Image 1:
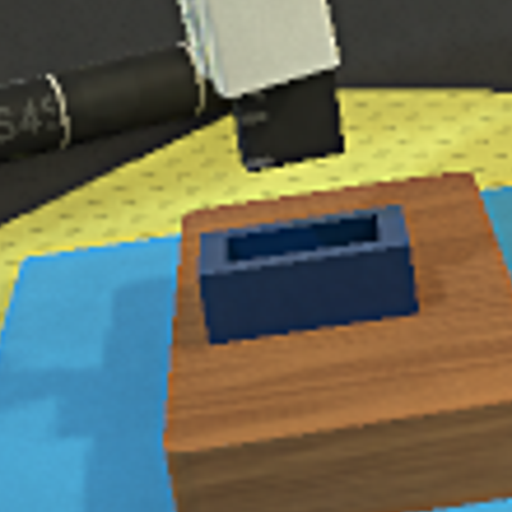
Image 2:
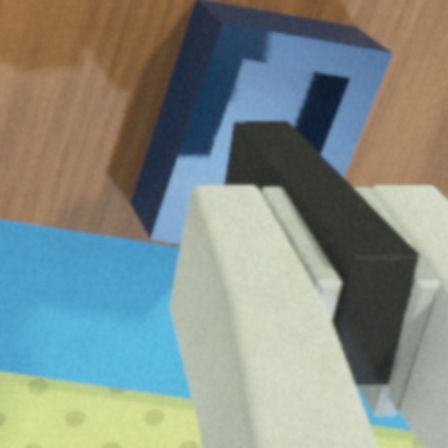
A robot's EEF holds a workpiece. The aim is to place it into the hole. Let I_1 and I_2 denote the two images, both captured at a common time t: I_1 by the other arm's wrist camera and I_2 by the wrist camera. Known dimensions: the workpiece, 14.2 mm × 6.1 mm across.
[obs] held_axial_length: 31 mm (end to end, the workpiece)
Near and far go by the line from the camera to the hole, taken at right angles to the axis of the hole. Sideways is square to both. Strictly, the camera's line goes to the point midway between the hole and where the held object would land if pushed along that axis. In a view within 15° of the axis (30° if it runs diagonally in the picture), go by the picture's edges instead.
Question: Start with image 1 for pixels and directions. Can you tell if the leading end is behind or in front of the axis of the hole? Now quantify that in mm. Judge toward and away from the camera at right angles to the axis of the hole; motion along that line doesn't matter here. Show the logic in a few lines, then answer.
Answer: Image 1: leading end at (292, 159), hole at (302, 238)
Image 2: leading end at (250, 176), hole at (267, 149)
Let g be the gap along the axis, d the offset away from image 1's camera, and s the offset to the right in image 1
s ≈ 0.2 mm
In image 1 it looks 11.3 mm out along the axis: 0.96 g + 0.27 d = 11.3
In image 2 it looks 1.2 mm out along the axis: 0.54 g - 0.68 d - 0.51 s = 1.2
Solving: g = 10.1 mm, d = 6.1 mm
So: behind, 6.1 mm
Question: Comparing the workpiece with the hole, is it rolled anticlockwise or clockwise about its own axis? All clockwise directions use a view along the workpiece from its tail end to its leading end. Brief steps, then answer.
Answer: Across its leading end, its midline runs from (244, 169) to (341, 149)
Matched to the hole, that would run from (243, 166) to (342, 151)
So it's rolled about 11° anticlockwise
So: anticlockwise
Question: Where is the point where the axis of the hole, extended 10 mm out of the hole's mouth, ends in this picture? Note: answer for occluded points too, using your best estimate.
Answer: (292, 169)
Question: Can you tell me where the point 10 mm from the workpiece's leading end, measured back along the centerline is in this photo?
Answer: (283, 90)
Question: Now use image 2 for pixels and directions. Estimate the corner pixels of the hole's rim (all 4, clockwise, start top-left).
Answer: (243, 59), (350, 77), (290, 233), (188, 217)
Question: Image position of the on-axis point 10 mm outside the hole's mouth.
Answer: (299, 185)
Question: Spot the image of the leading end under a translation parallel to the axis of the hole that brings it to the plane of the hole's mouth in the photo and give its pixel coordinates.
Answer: (221, 140)
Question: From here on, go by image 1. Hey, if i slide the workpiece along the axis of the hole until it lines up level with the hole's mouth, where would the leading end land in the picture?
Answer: (302, 226)
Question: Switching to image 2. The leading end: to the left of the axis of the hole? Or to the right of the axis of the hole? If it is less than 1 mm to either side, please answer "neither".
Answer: left
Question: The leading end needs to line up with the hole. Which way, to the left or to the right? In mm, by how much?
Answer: right, 3.6 mm
